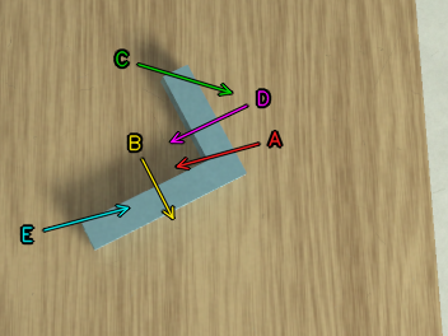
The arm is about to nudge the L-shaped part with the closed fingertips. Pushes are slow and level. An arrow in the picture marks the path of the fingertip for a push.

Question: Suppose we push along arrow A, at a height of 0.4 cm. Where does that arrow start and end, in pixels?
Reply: From (258, 143) to (177, 166)

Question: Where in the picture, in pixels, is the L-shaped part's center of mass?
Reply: (175, 167)

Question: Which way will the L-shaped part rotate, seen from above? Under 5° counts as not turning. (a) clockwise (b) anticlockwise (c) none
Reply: c
